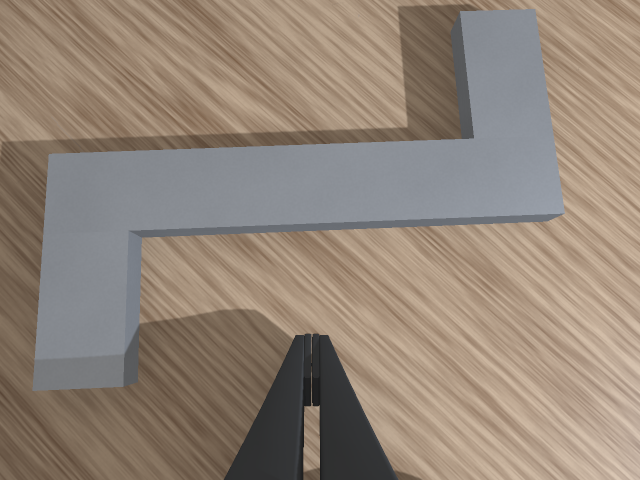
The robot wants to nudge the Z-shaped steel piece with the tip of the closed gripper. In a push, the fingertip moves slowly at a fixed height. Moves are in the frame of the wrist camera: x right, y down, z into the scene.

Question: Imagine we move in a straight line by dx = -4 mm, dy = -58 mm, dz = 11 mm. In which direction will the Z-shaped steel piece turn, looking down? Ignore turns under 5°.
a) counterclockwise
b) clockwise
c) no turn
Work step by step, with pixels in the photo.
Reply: The push goes from [312, 348] to [301, 162].
In the photo, it goes mostly up.
The center of mass is at [305, 188].
The push's line passes through the center of mass.
Pushing up, through the center of mass, slides it with almost no turn.
Answer: c
